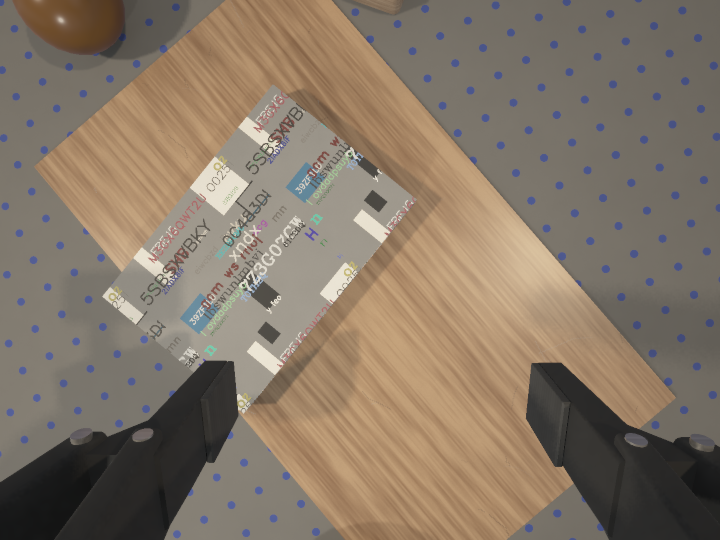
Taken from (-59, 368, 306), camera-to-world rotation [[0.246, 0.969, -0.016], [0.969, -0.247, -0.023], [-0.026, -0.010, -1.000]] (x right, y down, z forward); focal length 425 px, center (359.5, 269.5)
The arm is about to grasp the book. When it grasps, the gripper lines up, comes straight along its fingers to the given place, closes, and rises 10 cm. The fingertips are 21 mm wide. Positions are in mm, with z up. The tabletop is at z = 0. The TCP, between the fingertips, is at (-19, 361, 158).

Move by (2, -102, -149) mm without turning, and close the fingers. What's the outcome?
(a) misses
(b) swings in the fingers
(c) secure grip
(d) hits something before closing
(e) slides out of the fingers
e

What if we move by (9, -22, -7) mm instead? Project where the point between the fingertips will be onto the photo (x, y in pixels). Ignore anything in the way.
(326, 422)

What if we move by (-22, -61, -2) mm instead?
(198, 368)

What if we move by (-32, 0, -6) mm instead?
(358, 298)

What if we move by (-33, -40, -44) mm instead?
(275, 313)
